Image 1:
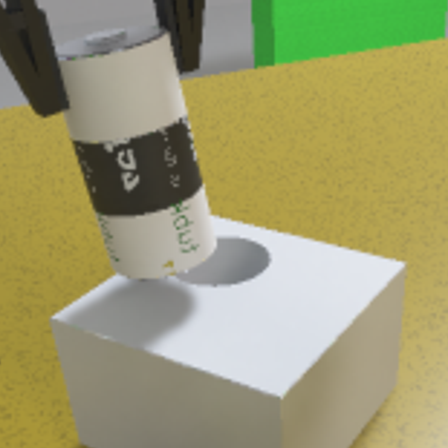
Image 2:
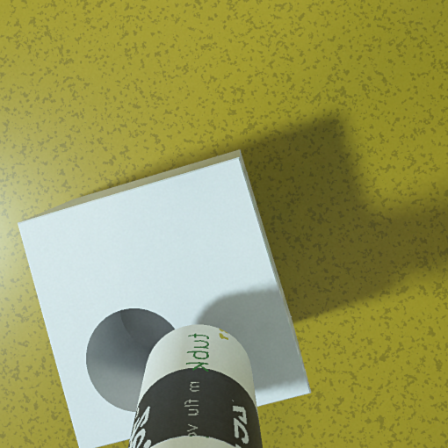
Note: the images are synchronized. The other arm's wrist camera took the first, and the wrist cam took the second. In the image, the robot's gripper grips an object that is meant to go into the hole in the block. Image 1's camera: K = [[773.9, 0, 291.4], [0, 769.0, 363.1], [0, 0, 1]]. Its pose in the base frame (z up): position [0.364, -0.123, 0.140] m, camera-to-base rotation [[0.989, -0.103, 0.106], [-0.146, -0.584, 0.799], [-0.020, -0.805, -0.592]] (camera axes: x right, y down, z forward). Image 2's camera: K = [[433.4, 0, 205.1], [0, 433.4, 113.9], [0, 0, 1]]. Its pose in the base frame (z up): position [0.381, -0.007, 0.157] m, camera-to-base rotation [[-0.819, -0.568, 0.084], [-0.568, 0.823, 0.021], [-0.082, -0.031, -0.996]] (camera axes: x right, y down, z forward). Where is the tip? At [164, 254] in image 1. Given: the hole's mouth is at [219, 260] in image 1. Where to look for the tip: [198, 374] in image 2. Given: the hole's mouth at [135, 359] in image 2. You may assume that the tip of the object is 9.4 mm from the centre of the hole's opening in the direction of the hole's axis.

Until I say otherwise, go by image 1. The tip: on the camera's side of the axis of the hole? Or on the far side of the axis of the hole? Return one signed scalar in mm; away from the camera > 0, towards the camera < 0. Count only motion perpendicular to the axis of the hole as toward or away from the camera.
-12

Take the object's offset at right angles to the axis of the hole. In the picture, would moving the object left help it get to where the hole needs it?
No

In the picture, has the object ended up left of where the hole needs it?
Yes

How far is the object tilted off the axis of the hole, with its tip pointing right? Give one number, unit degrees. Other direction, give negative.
7
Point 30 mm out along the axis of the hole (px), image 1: [209, 151]
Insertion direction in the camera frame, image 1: [0.02, 0.81, 0.59]
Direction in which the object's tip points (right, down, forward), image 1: [0.15, 0.82, 0.55]
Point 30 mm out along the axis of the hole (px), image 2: [99, 439]
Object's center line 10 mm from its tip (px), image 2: [197, 405]
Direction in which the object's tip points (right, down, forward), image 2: [0.01, -0.09, 1.00]
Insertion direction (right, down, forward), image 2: [0.08, 0.03, 1.00]
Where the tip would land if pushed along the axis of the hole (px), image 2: [202, 354]
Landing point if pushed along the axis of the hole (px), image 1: [169, 287]

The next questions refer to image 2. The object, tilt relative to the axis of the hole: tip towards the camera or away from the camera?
Towards

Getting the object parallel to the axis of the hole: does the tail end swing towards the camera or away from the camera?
Towards

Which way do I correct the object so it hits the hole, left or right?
left
